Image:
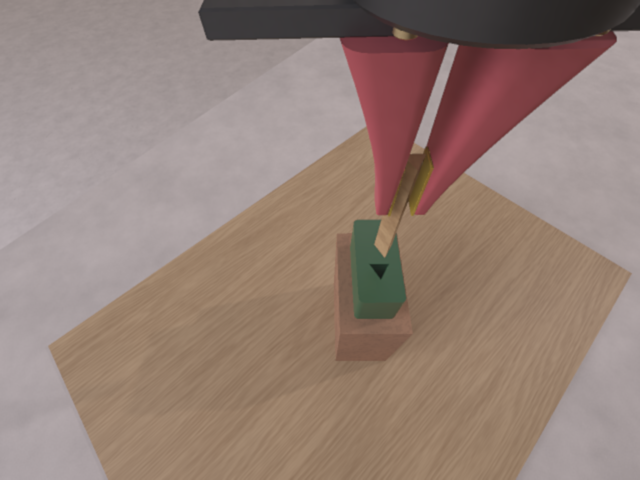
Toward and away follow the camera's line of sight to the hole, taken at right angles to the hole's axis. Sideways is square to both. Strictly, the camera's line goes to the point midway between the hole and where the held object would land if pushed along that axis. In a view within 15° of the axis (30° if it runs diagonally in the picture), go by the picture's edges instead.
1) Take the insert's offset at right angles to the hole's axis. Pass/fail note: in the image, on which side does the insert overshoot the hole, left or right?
Left
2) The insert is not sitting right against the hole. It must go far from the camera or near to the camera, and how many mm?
Near to the camera, by 4 mm.
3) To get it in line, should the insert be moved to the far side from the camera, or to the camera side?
To the camera side, 4 mm.
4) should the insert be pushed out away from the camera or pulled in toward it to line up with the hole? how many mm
pulled in toward the camera, 4 mm
